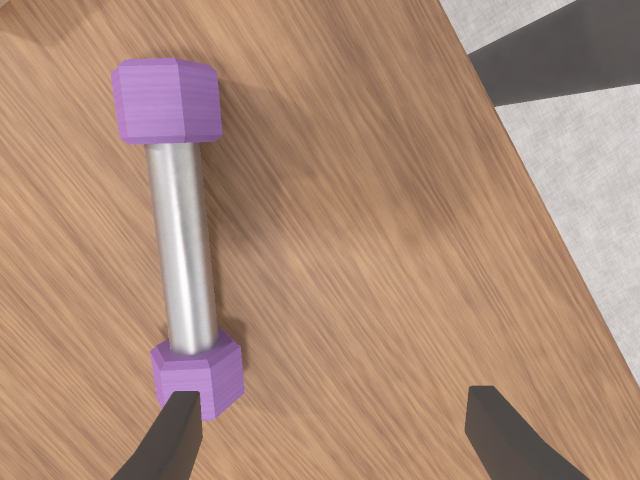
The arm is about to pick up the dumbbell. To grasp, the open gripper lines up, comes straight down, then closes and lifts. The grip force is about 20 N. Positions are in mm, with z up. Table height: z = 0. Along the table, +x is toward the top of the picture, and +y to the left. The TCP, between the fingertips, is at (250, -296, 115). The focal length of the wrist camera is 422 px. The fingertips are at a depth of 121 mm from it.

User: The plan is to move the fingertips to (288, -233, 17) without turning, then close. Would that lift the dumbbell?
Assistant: Yes
